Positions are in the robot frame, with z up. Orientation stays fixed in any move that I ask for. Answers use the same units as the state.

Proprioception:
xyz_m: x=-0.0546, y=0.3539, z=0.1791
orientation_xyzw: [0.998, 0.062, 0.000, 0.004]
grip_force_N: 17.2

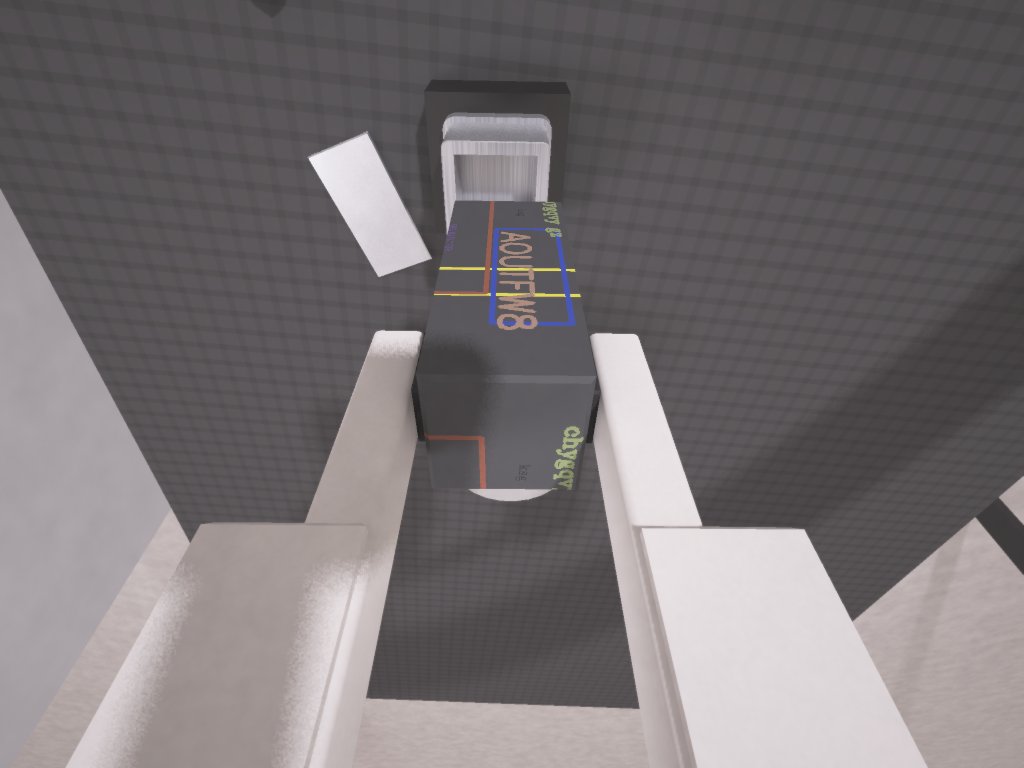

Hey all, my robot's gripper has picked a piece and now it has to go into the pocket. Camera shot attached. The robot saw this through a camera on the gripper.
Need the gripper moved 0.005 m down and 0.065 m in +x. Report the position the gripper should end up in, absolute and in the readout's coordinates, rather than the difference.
x=0.0104, y=0.3539, z=0.1741
